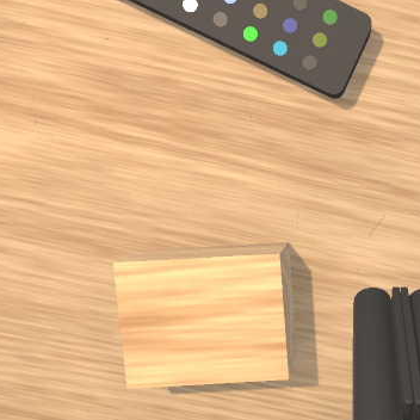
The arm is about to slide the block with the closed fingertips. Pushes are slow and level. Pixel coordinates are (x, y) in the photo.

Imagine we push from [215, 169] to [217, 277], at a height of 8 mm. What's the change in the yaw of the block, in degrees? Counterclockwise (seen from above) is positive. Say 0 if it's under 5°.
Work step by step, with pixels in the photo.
In the photo, it goes mostly down.
The center of mass is at [212, 311]. Projected to the push's height, it's at [217, 306].
The push's line passes through the center of mass.
Pushing down, through the center of mass, slides it with almost no turn.
Answer: 0
